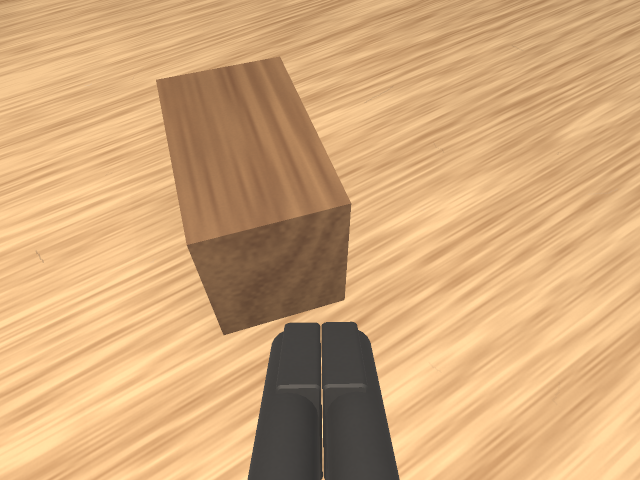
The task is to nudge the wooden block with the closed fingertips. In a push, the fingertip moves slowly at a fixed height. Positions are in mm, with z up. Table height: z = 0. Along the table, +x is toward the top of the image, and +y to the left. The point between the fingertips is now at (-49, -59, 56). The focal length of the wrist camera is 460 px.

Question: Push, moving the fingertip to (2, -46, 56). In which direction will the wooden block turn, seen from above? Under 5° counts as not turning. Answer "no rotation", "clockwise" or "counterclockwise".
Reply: no rotation

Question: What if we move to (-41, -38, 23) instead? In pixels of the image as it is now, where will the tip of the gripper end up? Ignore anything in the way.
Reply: (256, 380)

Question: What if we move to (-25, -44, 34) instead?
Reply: (276, 321)
